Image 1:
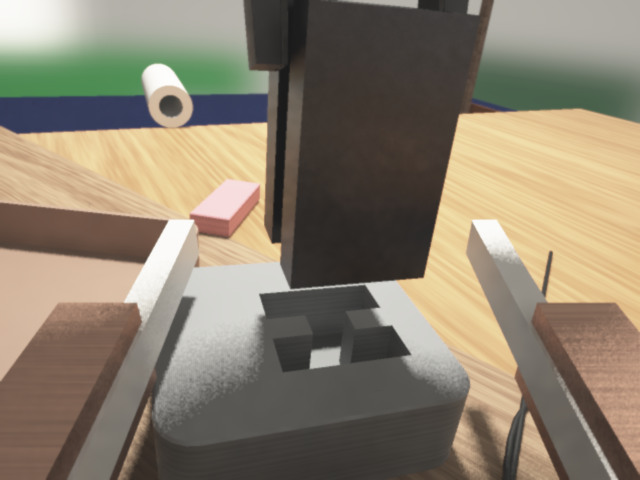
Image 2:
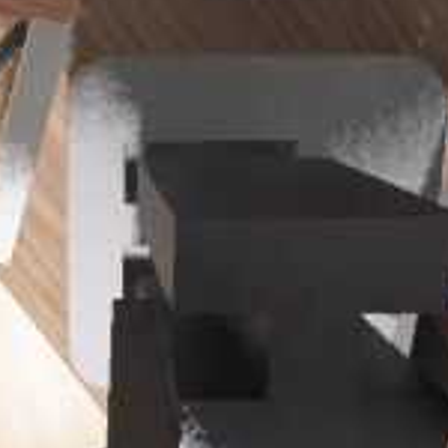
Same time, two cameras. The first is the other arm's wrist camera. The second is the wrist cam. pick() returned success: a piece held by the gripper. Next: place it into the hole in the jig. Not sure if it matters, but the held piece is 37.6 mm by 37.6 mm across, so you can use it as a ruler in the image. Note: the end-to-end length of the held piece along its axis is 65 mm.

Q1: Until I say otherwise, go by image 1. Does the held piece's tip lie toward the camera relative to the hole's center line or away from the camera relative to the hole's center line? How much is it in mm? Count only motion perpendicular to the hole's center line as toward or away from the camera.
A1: toward, 0.8 mm
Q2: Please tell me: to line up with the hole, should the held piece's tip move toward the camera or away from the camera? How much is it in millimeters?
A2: away, 0.8 mm
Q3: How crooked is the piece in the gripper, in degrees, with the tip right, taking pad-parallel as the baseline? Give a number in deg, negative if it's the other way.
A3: 0
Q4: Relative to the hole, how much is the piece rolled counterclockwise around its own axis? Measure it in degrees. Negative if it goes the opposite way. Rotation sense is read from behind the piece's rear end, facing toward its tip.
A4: 0
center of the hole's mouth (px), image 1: [329, 322]
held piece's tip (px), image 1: [338, 249]
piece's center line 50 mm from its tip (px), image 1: [358, 72]
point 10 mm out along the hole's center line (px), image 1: [332, 296]
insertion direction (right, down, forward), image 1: [-0.09, 0.88, 0.46]
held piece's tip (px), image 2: [229, 248]
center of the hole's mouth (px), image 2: [207, 225]
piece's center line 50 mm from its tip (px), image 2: [287, 322]
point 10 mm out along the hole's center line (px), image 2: [214, 234]
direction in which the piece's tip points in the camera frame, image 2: [0.02, -0.21, 0.98]
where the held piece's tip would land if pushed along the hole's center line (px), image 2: [209, 222]
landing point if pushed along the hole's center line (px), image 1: [329, 323]
